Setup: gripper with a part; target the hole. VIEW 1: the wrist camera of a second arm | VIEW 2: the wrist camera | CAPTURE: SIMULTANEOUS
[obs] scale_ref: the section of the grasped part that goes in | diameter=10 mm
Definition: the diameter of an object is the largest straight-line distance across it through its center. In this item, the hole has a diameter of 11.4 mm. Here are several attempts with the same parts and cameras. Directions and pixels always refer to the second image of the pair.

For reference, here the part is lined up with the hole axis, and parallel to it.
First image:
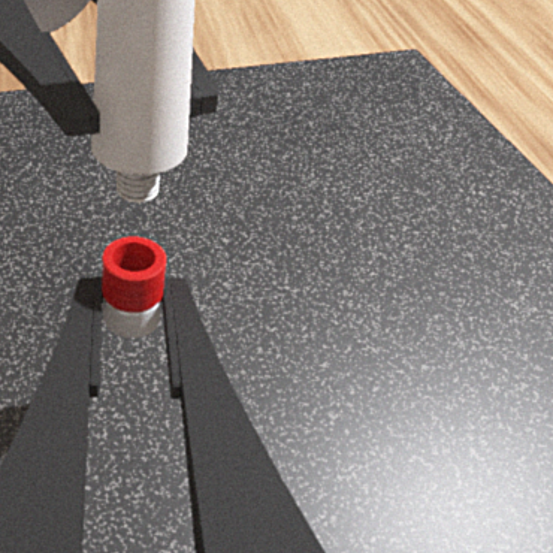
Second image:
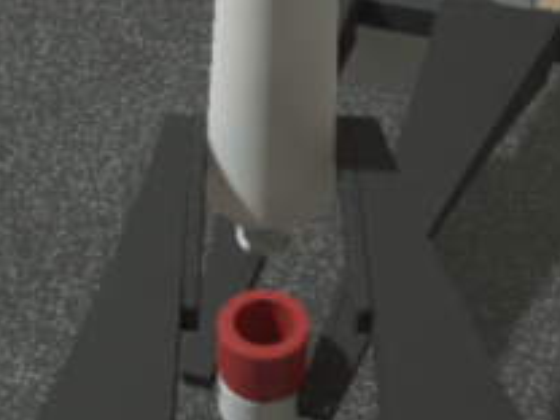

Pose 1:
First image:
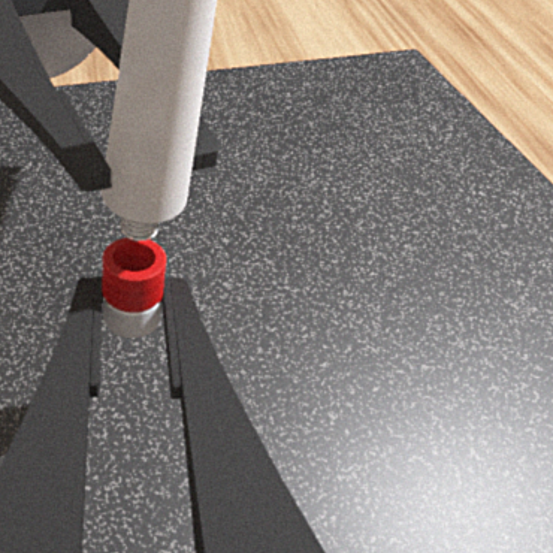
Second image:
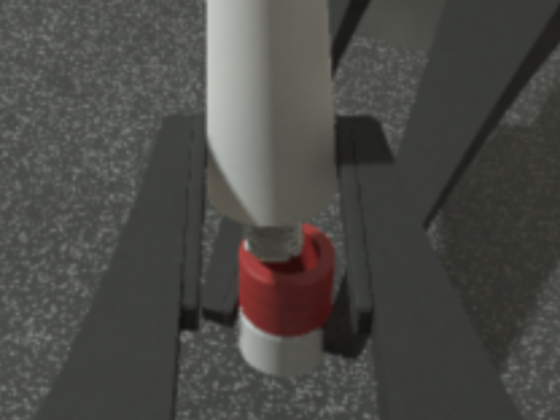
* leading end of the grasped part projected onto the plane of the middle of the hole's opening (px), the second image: (273, 268)
